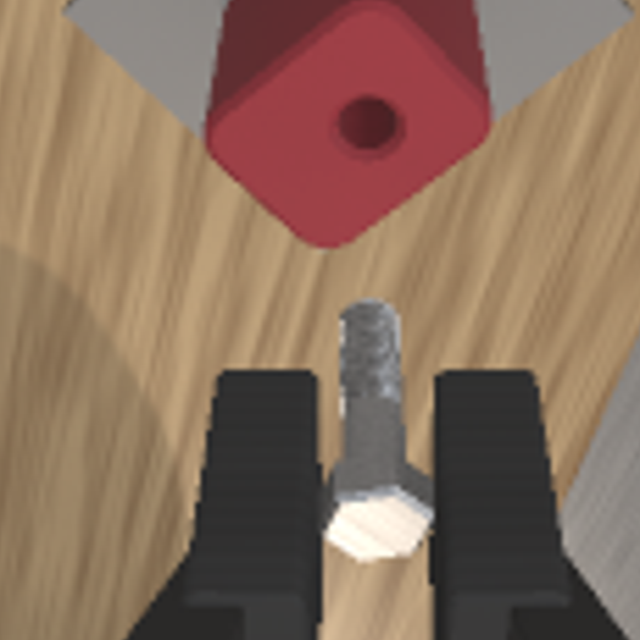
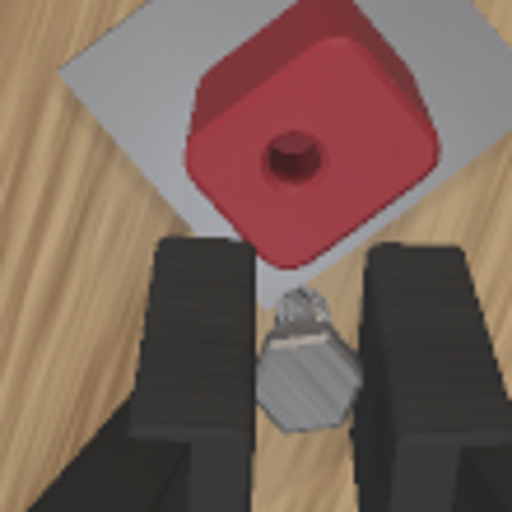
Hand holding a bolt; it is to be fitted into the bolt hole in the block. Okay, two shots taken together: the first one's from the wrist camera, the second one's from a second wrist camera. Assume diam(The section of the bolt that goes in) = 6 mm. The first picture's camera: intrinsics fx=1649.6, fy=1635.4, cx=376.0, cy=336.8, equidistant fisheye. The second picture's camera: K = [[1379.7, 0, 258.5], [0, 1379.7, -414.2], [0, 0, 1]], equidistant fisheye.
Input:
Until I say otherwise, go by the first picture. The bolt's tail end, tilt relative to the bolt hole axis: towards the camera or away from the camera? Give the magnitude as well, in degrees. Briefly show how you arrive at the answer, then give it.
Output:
If it were straight, the bolt would be seen about 35° from end-on
It's seen about 44° from end-on
Its tail end leans 44 - 35 = 9° away from the camera, so its tip points towards the camera
Final answer: Away, 9°
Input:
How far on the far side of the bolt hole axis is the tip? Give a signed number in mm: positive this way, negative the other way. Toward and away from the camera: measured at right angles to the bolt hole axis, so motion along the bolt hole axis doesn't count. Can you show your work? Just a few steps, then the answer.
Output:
The first picture: tip at (369, 318), bolt hole at (367, 127)
The second picture: tip at (302, 311), bolt hole at (294, 163)
Let g be the gap along the axis, d the offset away from the first picture's camera, and s the offset to the right in the first picture
s ≈ -0.1 mm
In the first picture it looks 18.8 mm out along the axis: 0.47 g + 0.88 d = 18.8
In the second picture it looks 16.5 mm out along the axis: 0.32 g - 0.94 d - 0.1 s = 16.5
Solving: g = 44.5 mm, d = -2.4 mm
Final answer: -2.4
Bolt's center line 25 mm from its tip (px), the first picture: (376, 516)
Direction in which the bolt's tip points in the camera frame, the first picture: [-0.03, -0.70, 0.71]
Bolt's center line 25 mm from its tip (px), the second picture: (306, 381)
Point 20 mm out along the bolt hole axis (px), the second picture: (297, 213)
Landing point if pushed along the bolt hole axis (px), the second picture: (294, 180)
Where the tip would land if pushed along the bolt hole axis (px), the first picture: (366, 109)
